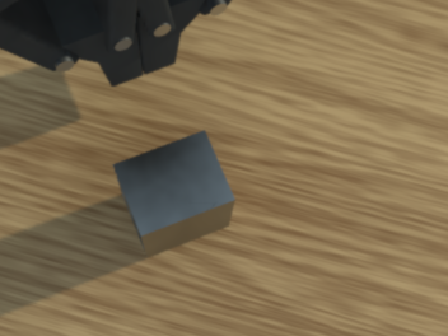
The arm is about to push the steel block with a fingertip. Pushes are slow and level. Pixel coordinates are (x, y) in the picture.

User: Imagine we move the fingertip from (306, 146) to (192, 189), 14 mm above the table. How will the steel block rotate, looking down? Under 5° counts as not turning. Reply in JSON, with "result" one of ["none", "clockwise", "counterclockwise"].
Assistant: {"result": "none"}
